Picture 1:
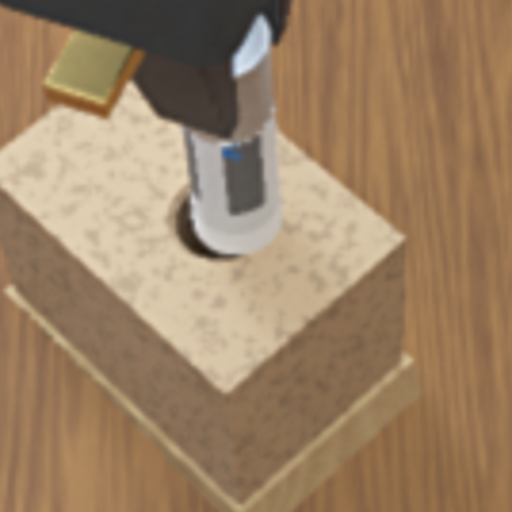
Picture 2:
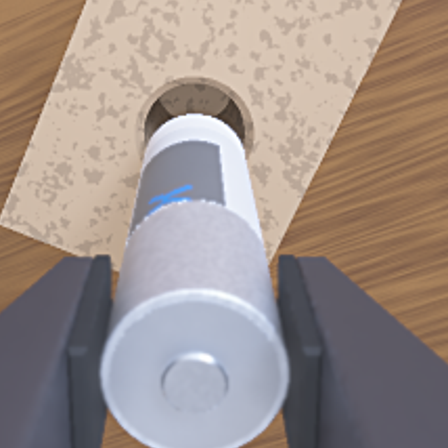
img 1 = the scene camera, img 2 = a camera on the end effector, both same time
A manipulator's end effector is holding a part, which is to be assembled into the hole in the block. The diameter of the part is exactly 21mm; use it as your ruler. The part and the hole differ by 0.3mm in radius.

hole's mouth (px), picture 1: x=219, y=217
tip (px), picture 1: x=238, y=217
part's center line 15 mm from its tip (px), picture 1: x=234, y=182
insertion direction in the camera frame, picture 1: [0.06, 0.56, 0.82]
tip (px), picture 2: x=194, y=162
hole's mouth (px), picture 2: x=194, y=135
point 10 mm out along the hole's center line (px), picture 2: x=194, y=150
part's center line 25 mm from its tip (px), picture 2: x=194, y=211
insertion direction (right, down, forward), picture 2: [0.00, -0.23, 0.97]
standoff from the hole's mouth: 3 mm
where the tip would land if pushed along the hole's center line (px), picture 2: x=194, y=158
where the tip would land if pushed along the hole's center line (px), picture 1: x=238, y=223

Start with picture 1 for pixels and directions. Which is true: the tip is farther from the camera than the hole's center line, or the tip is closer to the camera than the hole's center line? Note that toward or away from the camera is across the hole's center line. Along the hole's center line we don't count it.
closer

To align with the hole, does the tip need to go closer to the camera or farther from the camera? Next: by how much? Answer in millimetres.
2 mm farther
